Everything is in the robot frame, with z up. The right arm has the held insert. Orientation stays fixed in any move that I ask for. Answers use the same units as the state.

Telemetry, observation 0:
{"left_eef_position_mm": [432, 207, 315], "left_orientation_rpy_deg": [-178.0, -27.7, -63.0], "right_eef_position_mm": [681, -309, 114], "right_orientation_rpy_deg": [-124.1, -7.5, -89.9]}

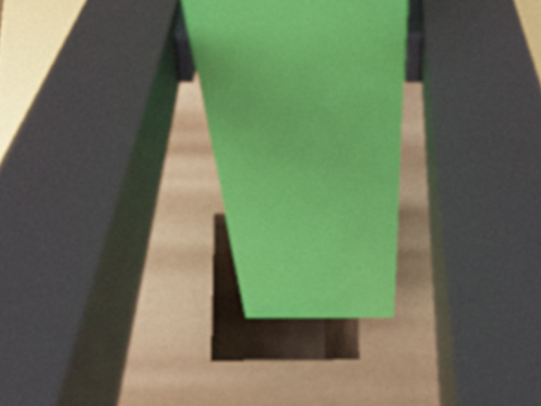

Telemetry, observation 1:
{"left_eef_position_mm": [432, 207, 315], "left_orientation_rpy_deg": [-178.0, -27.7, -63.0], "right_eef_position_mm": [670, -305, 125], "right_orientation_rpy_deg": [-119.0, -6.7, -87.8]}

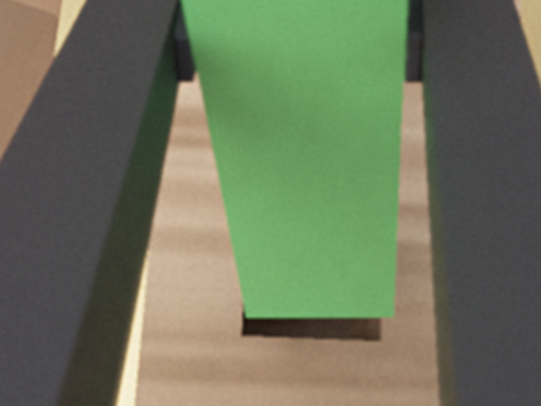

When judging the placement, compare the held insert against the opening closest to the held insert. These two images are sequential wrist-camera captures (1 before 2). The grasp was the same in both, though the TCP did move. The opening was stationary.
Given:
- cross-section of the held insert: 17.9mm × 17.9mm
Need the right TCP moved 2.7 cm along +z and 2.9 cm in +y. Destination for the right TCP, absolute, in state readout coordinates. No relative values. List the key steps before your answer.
Now at [670, -305, 125]
Move by [0, 29, 27]
x: 670 + 0 = 670
y: -305 + 29 = -276
z: 125 + 27 = 152
Answer: [670, -276, 152]

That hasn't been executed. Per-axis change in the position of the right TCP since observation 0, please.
[-11, 4, 11]

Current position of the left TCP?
[432, 207, 315]
